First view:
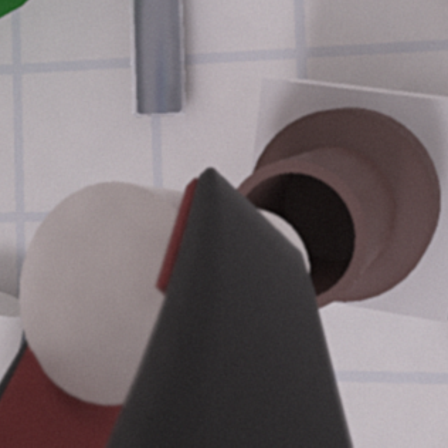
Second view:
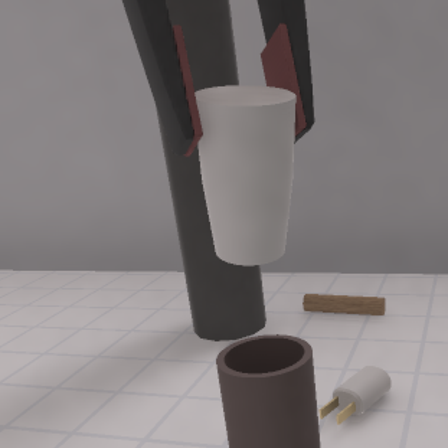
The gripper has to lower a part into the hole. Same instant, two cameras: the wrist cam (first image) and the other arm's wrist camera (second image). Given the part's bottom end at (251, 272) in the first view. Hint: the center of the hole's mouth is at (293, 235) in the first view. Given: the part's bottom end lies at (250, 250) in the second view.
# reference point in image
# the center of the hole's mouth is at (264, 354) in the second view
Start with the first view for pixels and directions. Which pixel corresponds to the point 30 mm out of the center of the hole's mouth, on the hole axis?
(252, 263)

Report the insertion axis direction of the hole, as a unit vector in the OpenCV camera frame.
[0.23, 0.07, 0.97]

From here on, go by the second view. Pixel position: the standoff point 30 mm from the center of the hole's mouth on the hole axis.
(253, 260)

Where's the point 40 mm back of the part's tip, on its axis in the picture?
(245, 107)

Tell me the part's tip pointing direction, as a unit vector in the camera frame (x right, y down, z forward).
[-0.02, 0.86, 0.50]

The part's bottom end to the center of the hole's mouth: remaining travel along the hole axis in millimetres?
33 mm

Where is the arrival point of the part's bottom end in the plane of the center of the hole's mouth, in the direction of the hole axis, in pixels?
(262, 353)

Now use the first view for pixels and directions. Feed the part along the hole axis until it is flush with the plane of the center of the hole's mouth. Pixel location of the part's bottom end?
(297, 240)

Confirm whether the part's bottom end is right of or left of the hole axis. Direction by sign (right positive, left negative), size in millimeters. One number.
1

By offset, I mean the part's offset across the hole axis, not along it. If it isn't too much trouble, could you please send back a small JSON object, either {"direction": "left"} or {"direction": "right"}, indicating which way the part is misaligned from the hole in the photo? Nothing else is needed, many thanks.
{"direction": "right"}

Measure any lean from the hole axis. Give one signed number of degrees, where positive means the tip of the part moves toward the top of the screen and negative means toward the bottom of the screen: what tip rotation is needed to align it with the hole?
7.5

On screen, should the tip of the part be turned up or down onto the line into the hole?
up

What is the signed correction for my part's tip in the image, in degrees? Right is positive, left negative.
-8.1°

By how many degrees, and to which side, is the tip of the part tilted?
8.1° to the right

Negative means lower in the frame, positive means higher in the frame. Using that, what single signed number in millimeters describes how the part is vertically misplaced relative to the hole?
-1 mm

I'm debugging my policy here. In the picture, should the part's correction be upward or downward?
Upward
